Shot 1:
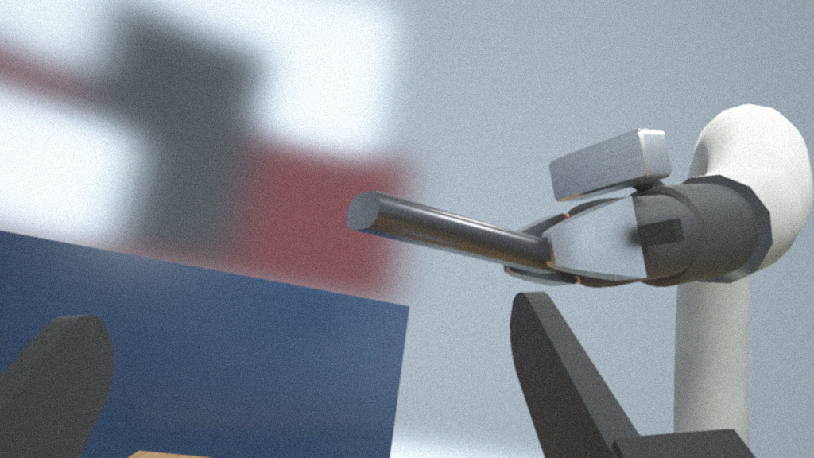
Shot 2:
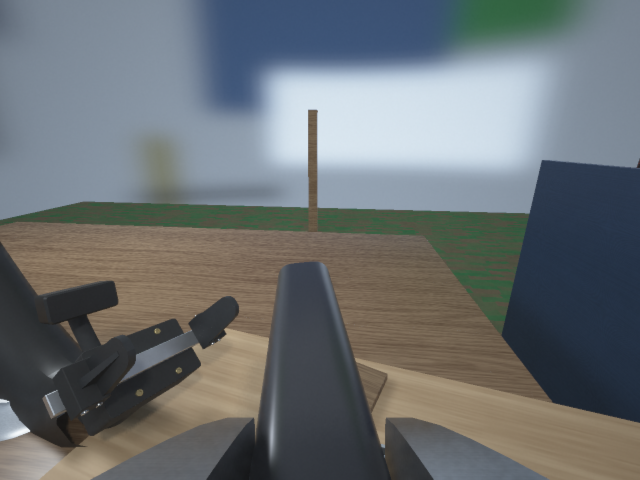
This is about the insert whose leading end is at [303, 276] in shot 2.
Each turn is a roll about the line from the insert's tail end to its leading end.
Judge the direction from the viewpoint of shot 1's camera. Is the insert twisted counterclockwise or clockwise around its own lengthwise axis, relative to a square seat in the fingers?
clockwise

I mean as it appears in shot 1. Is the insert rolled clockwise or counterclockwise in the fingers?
clockwise

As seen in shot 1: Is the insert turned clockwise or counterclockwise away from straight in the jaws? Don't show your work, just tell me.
clockwise
